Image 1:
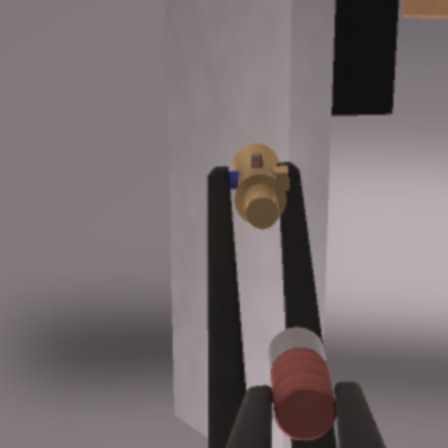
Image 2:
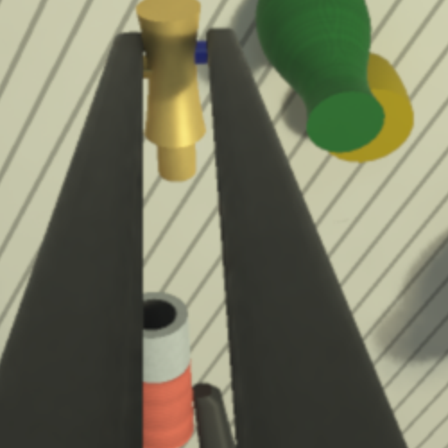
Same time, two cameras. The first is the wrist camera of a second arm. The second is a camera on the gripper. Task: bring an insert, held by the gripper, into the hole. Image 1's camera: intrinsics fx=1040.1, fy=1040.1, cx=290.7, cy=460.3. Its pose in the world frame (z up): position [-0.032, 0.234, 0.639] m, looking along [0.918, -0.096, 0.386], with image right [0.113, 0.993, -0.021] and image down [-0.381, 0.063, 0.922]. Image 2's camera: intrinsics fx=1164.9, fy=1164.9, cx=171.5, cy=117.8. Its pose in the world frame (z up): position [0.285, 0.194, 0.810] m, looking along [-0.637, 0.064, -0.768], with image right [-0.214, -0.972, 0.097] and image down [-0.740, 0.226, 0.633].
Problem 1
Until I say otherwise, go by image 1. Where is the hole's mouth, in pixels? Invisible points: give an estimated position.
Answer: x=295, y=353
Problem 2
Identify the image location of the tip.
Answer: x=262, y=213
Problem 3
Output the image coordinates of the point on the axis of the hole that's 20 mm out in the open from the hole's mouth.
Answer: x=289, y=311
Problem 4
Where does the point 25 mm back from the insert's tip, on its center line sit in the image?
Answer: x=256, y=173
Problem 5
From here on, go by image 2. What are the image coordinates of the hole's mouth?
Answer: x=153, y=314
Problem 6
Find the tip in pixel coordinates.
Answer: x=177, y=171
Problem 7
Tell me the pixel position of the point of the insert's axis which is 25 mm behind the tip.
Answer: x=169, y=34
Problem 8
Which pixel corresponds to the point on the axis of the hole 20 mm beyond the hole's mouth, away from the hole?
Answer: x=145, y=205
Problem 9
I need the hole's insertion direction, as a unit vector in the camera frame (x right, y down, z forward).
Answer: [0.05, 0.85, 0.52]
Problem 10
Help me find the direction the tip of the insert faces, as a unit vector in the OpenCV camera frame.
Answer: [0.05, 0.86, 0.51]
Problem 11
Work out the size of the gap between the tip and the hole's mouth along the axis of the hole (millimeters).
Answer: 9.1 mm
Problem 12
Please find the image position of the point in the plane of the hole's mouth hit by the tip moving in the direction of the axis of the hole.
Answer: x=179, y=217
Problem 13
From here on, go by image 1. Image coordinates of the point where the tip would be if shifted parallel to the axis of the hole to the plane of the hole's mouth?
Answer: x=264, y=229
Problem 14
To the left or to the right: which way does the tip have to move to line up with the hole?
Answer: Right
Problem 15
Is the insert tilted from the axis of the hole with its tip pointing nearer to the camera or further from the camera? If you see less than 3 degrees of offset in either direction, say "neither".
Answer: neither
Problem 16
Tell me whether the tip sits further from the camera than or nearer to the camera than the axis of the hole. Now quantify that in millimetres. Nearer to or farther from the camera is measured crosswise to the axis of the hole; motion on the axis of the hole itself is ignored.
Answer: Nearer, 24.4 mm
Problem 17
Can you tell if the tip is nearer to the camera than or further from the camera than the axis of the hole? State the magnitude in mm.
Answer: Nearer, 24.4 mm
